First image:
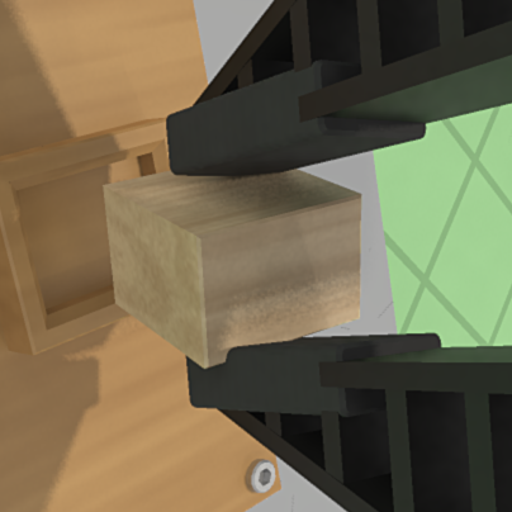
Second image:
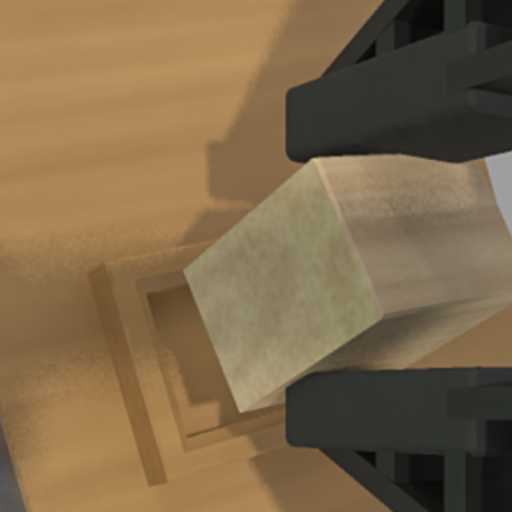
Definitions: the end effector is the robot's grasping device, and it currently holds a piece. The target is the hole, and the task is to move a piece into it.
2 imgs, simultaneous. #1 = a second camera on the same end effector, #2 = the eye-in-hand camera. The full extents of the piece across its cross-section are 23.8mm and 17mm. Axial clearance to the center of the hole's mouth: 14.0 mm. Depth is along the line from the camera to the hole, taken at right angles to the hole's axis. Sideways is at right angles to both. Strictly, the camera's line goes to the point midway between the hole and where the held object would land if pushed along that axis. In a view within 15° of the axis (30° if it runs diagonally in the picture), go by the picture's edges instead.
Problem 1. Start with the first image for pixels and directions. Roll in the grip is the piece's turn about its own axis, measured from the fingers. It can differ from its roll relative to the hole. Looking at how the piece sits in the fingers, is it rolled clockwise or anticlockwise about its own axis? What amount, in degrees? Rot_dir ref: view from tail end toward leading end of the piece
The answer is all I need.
Anticlockwise, 11 deg

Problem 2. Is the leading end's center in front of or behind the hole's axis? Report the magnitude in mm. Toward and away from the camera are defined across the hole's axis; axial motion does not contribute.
Behind, 3 mm

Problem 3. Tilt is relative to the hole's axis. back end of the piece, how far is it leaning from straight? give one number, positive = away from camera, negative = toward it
-10°

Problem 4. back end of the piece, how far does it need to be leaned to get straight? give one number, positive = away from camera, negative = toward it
+10°
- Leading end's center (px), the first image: [184, 226]
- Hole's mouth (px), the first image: [107, 231]
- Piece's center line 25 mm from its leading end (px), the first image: [285, 280]
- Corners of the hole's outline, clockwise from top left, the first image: [22, 190], [158, 151], [181, 266], [53, 316]
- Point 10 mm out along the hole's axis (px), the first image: [149, 232]
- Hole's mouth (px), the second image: [261, 340]
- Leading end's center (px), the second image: [290, 327]
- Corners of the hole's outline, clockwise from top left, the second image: [150, 290], [325, 251], [363, 386], [192, 436]
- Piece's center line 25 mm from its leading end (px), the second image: [431, 226]
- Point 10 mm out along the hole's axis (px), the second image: [297, 326]
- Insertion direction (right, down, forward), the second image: [-0.50, 0.12, 0.86]
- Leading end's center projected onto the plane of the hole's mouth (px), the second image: [240, 346]
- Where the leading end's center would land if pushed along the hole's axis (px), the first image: [123, 225]

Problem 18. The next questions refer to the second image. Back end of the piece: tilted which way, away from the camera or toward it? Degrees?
Away from the camera, 15°

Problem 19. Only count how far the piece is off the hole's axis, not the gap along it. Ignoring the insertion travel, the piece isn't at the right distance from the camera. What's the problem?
It's too close to the camera.
